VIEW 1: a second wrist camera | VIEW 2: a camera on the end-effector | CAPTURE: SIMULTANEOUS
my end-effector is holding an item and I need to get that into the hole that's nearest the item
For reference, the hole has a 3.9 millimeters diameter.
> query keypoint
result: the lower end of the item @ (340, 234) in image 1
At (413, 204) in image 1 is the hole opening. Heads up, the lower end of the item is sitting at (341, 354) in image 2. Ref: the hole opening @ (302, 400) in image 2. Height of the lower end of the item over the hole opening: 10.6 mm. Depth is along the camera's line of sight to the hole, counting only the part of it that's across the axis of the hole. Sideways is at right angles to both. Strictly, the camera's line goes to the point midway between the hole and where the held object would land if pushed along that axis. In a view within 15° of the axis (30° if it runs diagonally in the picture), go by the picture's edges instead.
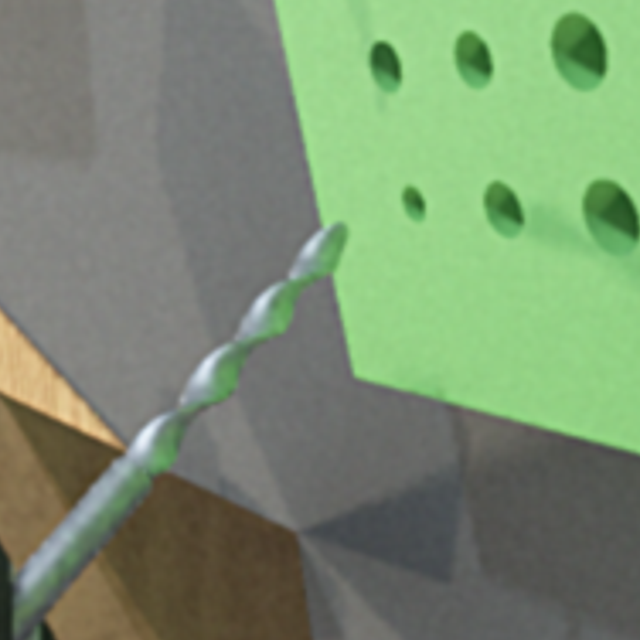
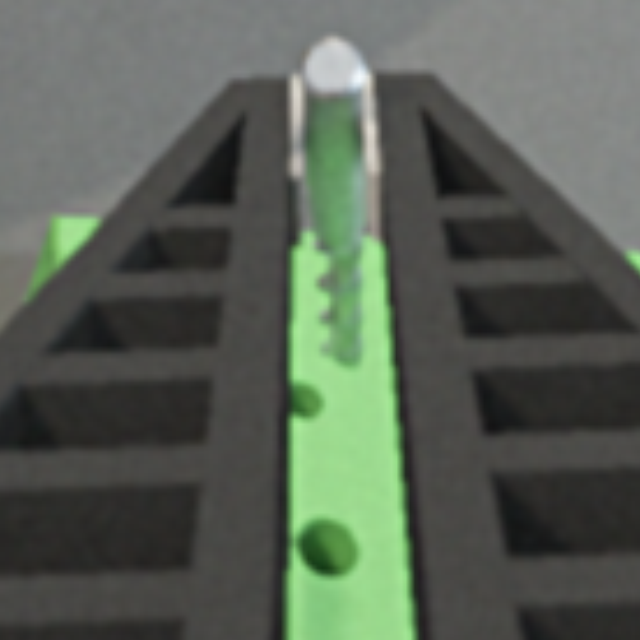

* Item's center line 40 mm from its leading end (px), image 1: (93, 521)
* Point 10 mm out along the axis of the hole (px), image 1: (329, 230)
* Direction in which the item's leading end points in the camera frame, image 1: [0.60, -0.53, 0.61]
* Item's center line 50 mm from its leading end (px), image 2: (333, 141)
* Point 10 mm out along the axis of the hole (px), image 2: (335, 329)
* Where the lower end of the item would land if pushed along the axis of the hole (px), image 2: (306, 429)
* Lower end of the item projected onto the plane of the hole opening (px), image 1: (431, 206)
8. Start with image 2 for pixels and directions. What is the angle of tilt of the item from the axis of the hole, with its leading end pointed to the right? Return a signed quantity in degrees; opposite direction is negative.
7
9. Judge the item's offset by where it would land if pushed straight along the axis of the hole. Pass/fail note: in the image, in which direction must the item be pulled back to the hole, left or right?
Left
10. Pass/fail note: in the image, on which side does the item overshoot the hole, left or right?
Right
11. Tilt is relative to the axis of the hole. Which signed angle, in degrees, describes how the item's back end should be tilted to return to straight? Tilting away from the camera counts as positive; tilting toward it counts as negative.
+28°
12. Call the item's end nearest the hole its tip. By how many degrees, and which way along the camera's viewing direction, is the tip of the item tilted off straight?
28° away from the camera
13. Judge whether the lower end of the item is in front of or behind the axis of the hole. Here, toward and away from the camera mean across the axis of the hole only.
In front
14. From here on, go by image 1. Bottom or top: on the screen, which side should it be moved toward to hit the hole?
top
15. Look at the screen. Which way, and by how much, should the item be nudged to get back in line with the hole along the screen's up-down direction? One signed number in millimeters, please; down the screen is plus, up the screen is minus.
-0.7 mm
